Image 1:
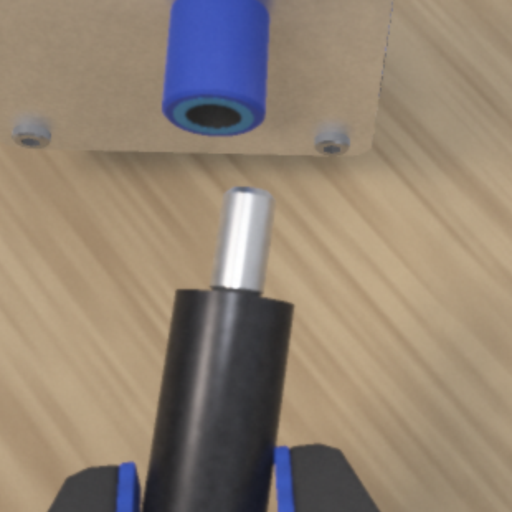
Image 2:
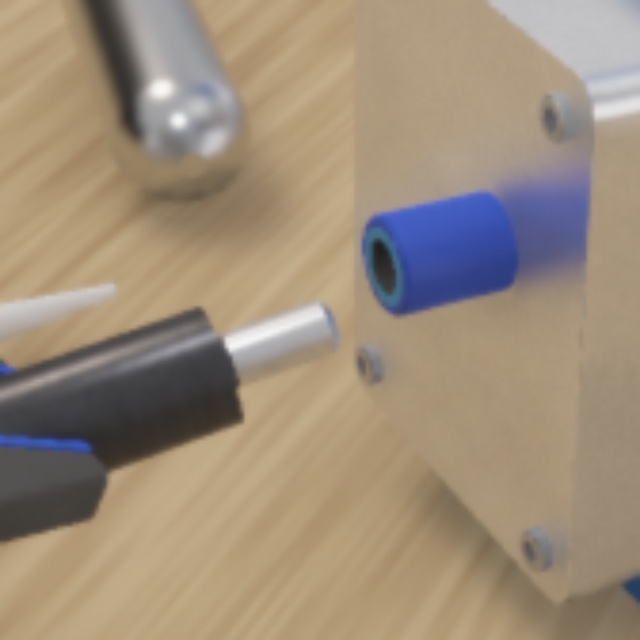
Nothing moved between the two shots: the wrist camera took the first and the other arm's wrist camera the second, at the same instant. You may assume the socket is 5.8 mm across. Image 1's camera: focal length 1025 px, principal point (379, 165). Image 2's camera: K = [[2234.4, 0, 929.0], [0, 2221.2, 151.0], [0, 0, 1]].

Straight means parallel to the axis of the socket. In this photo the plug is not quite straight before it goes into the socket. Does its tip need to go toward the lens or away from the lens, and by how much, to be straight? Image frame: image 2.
Away from the lens, 11.3°

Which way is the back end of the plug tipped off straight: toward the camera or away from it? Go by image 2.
The back end is tipped away from the camera.

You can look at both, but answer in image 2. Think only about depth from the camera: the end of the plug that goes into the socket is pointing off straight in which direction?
Toward the camera

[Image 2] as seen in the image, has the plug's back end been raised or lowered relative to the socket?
it's been lowered.

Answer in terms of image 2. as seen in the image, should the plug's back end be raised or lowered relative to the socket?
it should be raised.

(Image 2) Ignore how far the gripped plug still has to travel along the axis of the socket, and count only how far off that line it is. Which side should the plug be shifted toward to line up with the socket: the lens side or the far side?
the far side

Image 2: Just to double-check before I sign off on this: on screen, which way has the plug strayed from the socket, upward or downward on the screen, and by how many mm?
Downward, 4 mm

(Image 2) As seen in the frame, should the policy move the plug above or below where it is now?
Above

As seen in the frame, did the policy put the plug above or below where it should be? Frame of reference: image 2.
Below
